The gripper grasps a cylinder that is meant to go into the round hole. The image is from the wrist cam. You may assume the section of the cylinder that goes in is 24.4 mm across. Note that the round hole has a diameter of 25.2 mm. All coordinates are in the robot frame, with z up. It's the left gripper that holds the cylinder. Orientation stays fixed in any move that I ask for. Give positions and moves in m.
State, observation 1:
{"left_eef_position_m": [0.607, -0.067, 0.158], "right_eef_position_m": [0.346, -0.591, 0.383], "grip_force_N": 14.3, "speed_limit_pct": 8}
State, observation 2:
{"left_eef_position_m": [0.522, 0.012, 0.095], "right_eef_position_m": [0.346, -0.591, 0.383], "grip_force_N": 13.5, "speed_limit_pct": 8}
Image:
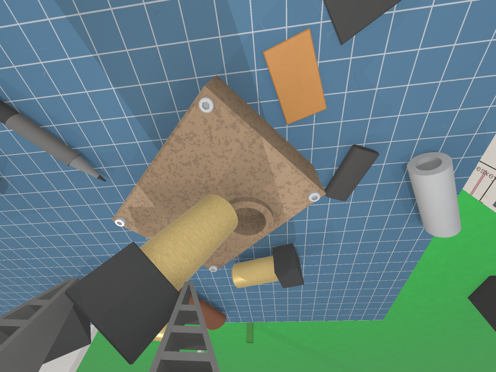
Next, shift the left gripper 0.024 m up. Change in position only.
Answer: [0.000, 0.000, 0.024]
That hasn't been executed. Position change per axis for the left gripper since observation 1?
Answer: [-0.085, 0.079, -0.063]
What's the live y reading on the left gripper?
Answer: 0.012 m
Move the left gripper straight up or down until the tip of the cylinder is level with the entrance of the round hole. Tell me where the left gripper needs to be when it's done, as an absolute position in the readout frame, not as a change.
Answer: [0.522, 0.012, 0.087]
